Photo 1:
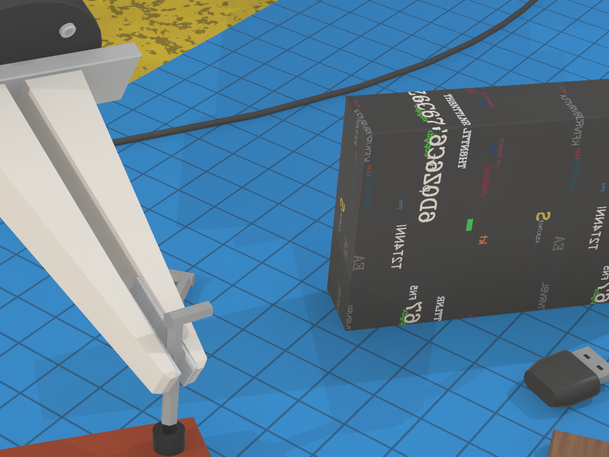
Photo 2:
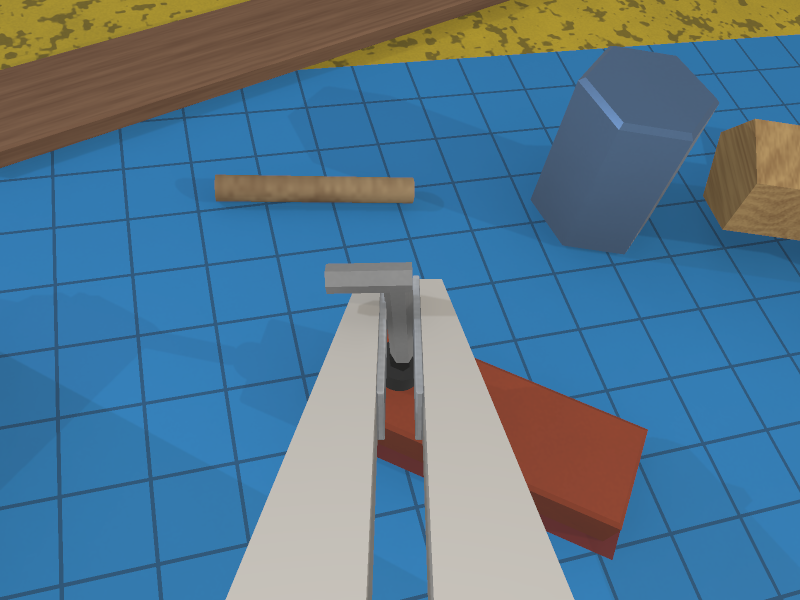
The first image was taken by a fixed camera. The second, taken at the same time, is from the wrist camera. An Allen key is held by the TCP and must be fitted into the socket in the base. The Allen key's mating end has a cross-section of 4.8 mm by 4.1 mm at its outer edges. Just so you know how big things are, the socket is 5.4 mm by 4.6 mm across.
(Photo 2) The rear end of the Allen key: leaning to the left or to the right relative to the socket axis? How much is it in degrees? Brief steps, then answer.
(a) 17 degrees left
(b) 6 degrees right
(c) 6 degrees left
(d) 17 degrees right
Tip at (402, 353)
30 mm back along its center line: (397, 283)
If it were straight, that would be at (418, 277)
The difference has a component of 18.9 px to the left
At about 6.21 px/mm, that's 18.9 / 6.21 = 3.0 mm
Its rear end leans asin(3.0 / 30) = 6° that way, so its tip points to the right
Answer: c

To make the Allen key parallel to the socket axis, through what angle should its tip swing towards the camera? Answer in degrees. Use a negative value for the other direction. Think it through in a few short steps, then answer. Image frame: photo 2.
Tip at (402, 353)
30 mm back along its center line: (397, 283)
If it were straight, that would be at (418, 277)
The difference has a component of 9.8 px nearer to the camera
At about 5.37 px/mm, that's 9.8 / 5.37 = 1.8 mm
Its rear end leans asin(1.8 / 30) = 3° that way, so its tip points further from the camera
Answer: 3

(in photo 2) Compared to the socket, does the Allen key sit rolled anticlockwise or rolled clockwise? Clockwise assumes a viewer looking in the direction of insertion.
Anticlockwise

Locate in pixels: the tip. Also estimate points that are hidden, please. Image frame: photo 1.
(168, 422)

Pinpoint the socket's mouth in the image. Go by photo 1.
(168, 429)

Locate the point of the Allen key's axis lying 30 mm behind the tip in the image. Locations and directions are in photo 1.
(174, 325)

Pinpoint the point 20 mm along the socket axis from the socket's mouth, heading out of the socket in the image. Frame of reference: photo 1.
(168, 369)

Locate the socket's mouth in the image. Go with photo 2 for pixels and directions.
(401, 359)

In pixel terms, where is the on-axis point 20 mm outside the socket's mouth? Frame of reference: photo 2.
(410, 313)

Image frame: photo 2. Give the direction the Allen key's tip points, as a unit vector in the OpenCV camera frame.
[0.03, 0.44, 0.90]

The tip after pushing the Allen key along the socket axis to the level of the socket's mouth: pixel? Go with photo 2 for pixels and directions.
(401, 358)

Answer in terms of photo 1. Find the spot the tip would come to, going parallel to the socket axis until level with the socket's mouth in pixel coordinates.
(168, 429)
